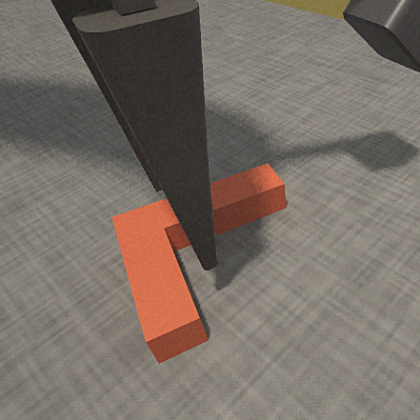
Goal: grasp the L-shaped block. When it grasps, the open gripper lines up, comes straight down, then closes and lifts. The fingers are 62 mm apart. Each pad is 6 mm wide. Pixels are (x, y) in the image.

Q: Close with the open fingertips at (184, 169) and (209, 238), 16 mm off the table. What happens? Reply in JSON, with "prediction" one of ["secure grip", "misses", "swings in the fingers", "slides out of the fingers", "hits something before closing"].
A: {"prediction": "secure grip"}
